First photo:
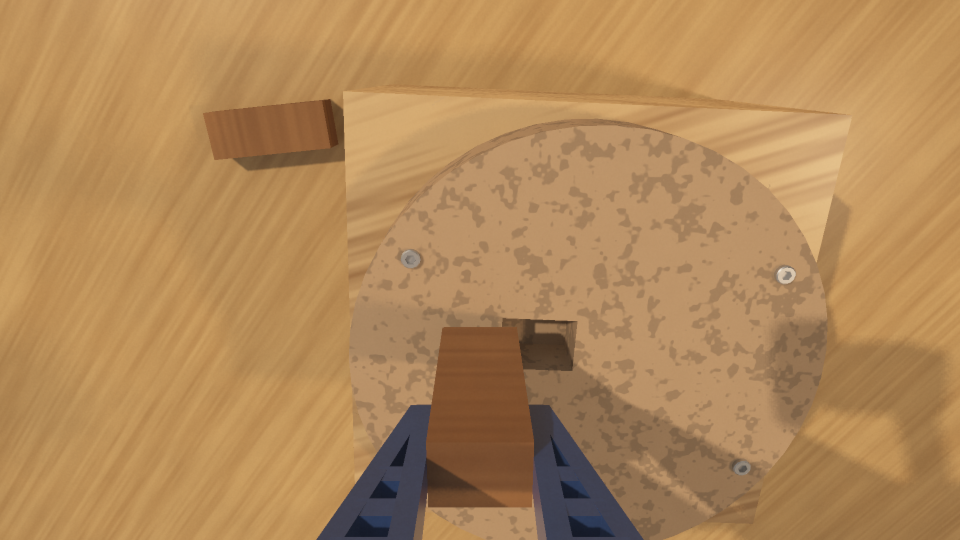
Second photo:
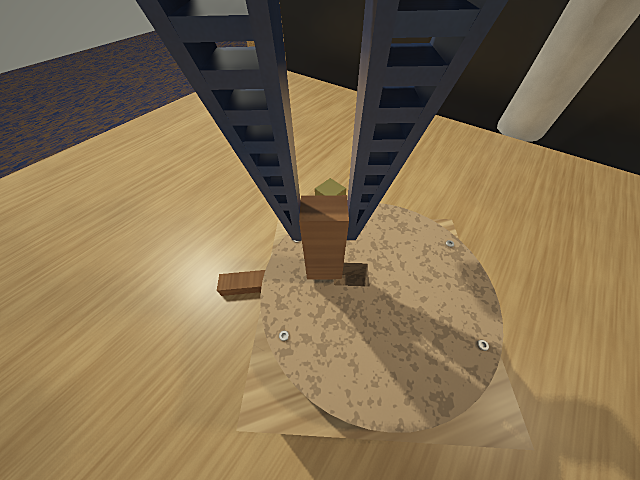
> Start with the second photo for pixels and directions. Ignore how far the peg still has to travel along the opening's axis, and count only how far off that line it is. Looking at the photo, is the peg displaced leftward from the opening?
Yes

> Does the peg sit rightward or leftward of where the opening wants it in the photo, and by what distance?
Leftward, 14.3 mm

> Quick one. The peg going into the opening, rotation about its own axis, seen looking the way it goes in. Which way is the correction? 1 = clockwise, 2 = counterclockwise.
1

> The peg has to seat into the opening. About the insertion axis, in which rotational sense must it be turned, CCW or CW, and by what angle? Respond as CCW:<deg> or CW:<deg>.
CW:3
